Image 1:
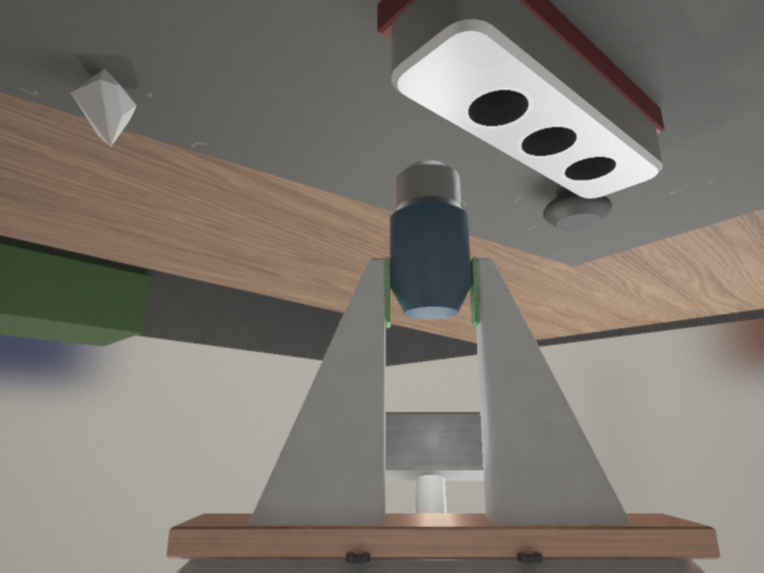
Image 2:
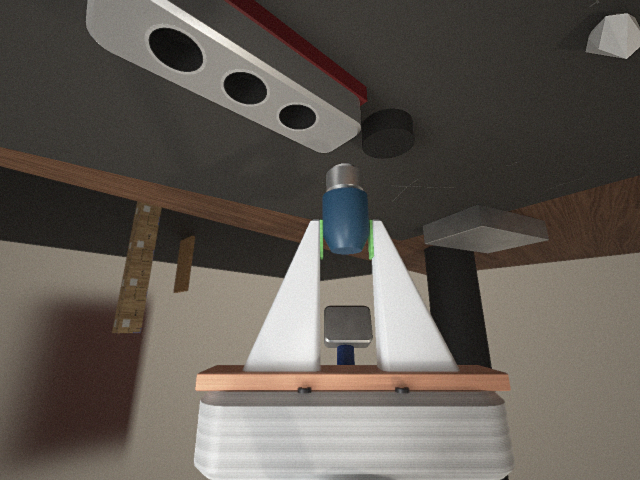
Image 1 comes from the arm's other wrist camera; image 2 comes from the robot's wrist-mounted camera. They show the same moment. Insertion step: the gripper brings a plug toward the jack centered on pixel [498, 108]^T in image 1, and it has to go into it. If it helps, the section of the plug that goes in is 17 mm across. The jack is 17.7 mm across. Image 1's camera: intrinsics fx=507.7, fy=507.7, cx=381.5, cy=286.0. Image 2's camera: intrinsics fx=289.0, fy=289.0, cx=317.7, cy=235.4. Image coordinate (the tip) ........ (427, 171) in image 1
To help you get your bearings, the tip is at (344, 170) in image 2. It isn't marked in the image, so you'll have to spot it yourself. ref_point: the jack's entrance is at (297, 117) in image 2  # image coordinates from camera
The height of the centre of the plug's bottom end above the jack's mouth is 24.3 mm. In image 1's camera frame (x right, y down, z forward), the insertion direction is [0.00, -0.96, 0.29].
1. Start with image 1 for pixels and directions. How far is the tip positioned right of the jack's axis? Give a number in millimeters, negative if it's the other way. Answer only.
-20.5

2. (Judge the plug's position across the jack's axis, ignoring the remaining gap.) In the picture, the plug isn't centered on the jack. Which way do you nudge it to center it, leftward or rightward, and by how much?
Rightward, 20.5 mm

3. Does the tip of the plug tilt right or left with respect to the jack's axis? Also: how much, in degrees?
0°

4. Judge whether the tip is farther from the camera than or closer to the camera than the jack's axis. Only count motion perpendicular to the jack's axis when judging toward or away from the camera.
closer

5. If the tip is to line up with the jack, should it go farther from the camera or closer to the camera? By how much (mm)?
10.2 mm farther
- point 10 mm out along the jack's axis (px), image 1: (500, 138)
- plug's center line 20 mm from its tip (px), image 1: (429, 240)
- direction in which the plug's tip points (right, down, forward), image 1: [0.00, -0.96, 0.29]
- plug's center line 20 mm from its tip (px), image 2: (345, 209)
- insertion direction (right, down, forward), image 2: [0.00, -0.96, 0.29]
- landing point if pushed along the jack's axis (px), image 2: (342, 126)
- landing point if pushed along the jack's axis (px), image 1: (425, 95)
